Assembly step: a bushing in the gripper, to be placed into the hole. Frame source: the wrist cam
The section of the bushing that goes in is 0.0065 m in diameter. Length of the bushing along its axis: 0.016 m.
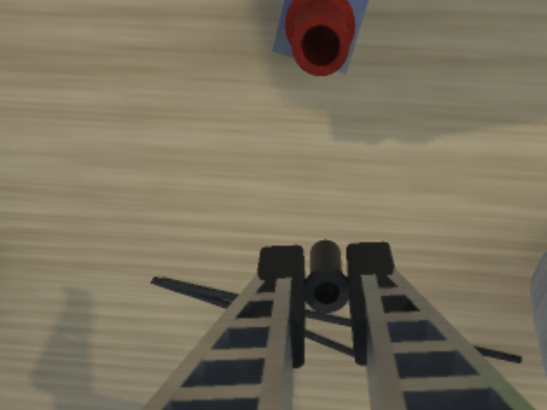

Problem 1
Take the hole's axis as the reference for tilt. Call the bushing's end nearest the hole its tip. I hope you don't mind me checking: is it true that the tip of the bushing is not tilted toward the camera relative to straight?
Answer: Yes

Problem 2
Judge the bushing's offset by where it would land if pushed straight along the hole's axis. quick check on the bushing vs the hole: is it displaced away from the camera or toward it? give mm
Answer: away from the camera, 40 mm
